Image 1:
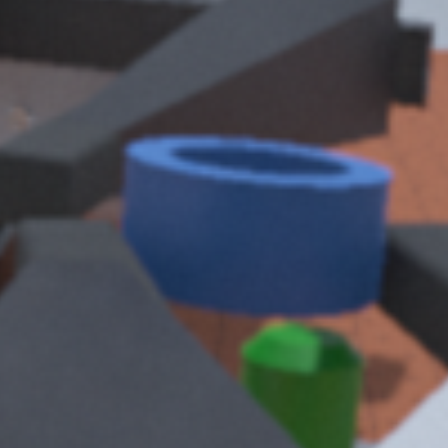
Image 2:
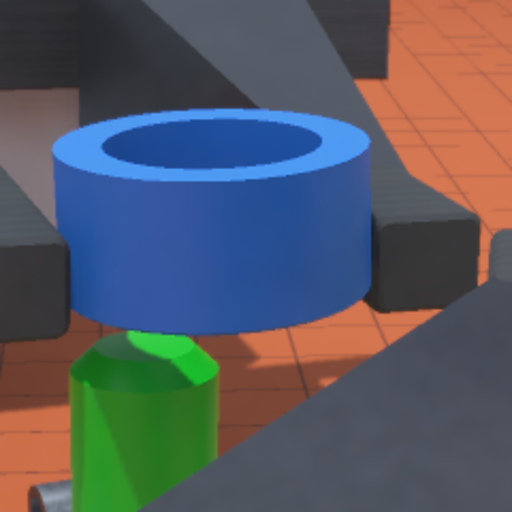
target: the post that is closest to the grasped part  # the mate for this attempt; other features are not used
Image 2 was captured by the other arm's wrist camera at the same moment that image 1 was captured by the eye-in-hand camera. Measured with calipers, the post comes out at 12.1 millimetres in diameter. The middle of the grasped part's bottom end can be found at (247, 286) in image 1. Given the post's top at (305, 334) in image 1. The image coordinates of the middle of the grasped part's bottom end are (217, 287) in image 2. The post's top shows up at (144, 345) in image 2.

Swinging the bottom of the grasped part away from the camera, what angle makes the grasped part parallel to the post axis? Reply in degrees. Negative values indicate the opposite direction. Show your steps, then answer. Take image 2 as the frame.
If it were straight, the grasped part would be seen about 73° from end-on
It's seen about 73° from end-on
Its top leans 73 - 73 = 0°
Final answer: 0
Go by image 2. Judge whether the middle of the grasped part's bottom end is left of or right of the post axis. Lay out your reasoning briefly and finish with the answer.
Bottom at (217, 287), post at (144, 345)
Gap along the axis ≈ 4.6 mm
Pushed straight on, it lands at (217, 340)
Its miss has a component of 73.0 px right
Scale that way ≈ 12.22 px/mm
Offset = 73.0 / 12.22 = 6.0 mm
Final answer: Right
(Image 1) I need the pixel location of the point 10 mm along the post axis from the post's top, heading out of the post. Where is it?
(312, 233)
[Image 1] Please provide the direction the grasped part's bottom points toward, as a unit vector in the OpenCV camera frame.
[-0.05, 0.98, 0.20]
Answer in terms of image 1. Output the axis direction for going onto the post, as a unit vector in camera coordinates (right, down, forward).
[-0.01, 0.98, 0.20]
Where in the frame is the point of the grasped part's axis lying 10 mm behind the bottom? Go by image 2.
(213, 169)
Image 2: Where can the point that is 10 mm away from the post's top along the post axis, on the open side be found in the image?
(143, 227)
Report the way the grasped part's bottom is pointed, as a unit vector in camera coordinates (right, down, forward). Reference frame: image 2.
[0.00, 0.96, 0.27]
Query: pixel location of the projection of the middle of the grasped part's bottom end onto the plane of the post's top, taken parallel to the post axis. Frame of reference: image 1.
(244, 332)
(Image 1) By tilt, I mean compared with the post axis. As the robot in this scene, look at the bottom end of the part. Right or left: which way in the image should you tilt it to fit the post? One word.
right
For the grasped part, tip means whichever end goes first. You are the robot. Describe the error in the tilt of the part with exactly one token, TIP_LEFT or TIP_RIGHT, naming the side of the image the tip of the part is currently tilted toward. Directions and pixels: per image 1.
TIP_LEFT
